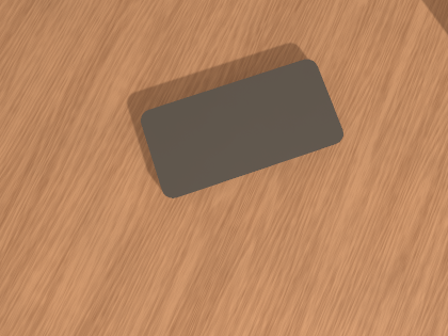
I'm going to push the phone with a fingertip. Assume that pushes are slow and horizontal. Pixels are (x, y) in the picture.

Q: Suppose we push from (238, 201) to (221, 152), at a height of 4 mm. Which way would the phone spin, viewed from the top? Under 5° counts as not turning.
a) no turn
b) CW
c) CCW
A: b
